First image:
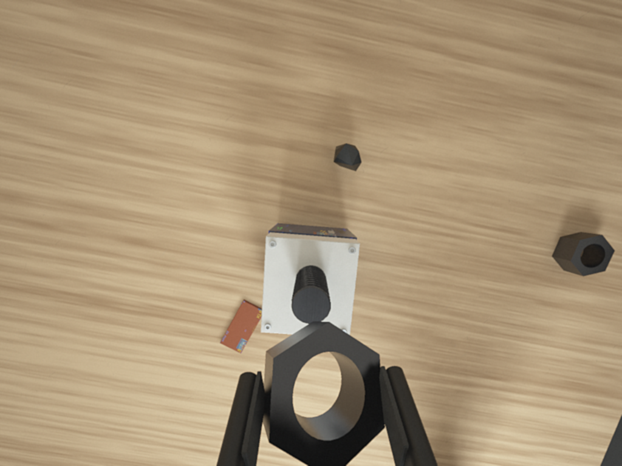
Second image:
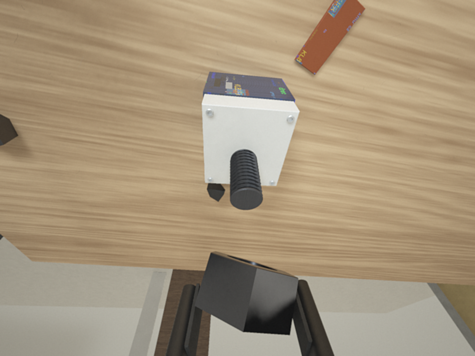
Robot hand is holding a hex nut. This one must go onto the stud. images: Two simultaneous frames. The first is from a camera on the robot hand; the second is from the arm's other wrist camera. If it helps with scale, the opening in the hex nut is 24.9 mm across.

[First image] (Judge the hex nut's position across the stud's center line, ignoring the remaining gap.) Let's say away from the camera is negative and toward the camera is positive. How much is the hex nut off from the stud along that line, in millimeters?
-9.6 mm

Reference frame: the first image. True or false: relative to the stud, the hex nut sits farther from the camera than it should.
True

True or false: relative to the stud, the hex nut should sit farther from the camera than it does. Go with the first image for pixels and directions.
False

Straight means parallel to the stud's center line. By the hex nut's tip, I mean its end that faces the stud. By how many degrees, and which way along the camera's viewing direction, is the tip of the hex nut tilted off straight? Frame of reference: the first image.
27° away from the camera

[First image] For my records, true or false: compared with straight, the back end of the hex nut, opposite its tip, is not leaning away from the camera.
True

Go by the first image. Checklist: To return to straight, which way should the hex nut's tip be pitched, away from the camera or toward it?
The tip should be pitched 27° toward the camera.

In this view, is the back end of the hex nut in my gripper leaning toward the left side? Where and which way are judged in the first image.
No

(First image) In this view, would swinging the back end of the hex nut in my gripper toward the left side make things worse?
No

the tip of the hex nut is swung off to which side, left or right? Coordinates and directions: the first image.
left
